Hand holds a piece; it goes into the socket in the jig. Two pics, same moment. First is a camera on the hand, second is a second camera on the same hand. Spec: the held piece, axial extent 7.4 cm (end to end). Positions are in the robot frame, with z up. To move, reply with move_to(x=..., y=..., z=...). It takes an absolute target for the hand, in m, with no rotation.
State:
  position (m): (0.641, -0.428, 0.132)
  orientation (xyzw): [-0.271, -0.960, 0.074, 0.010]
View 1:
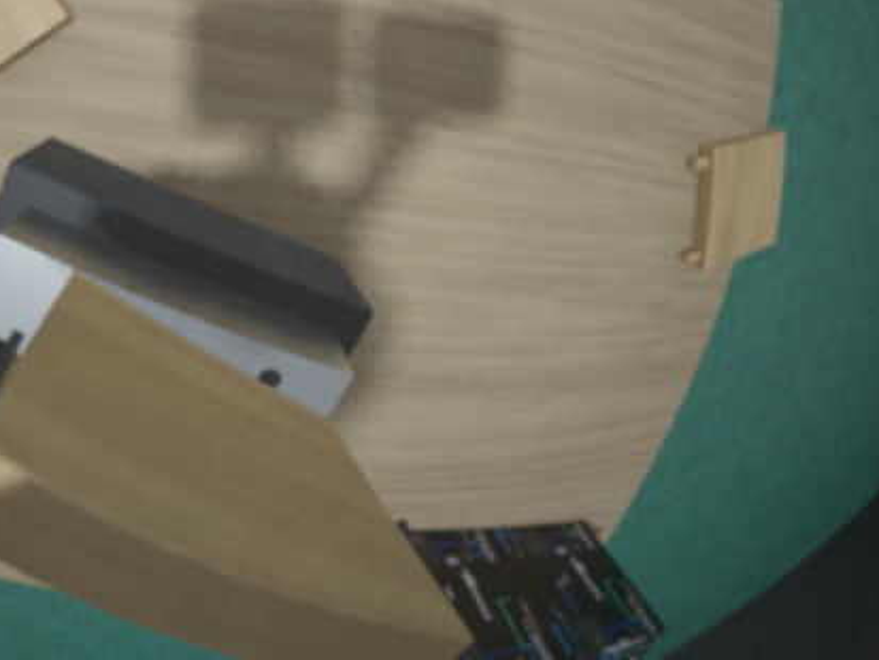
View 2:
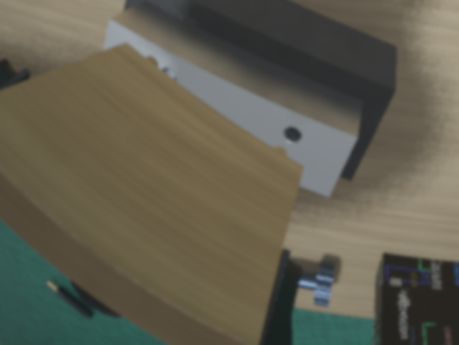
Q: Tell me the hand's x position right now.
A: 0.641 m
